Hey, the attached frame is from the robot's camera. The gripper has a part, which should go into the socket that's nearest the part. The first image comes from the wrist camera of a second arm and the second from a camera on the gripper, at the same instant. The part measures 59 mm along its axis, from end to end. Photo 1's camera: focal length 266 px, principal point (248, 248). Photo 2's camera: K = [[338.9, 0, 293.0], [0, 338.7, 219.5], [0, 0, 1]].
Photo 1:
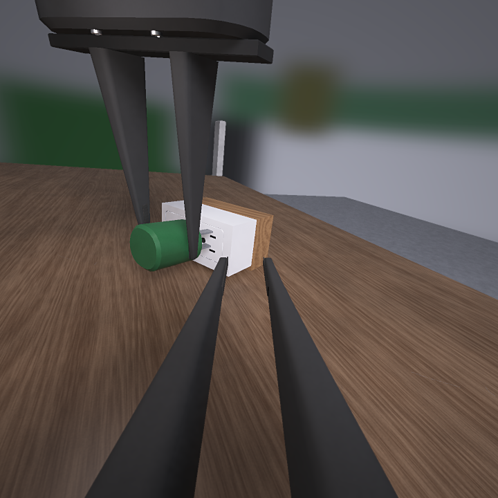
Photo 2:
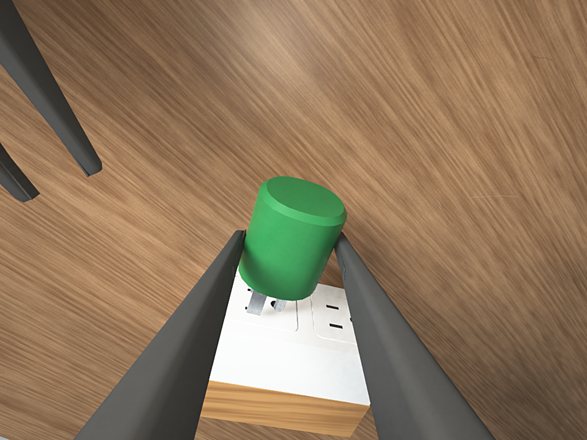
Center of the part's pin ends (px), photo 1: (205, 236)
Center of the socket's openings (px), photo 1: (208, 242)
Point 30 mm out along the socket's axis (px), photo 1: (180, 250)
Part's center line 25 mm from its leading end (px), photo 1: (182, 240)
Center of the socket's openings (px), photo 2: (263, 301)
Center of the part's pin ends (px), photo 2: (265, 305)
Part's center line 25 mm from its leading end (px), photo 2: (280, 264)
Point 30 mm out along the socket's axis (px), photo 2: (280, 251)
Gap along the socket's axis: 3.7 mm
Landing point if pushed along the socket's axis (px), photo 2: (263, 311)
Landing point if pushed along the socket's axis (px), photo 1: (208, 235)
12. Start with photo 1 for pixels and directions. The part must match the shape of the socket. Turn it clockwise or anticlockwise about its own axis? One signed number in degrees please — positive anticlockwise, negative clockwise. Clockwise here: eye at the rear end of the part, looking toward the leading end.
+3
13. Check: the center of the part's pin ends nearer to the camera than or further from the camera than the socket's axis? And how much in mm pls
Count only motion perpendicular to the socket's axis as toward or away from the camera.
2.6 mm nearer
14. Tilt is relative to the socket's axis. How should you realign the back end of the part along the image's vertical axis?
Tilt it down
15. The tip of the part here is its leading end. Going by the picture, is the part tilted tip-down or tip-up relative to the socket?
tip-down
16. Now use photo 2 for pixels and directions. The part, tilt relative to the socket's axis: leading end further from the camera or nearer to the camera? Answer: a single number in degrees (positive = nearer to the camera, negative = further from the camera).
-3
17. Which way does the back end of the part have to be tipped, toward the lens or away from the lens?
Away from the lens
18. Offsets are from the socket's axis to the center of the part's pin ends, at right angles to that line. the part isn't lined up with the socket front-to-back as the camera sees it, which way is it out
forward, toward the camera
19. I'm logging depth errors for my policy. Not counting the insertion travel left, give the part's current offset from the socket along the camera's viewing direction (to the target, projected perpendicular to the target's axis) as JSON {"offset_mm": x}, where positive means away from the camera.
{"offset_mm": -6.1}
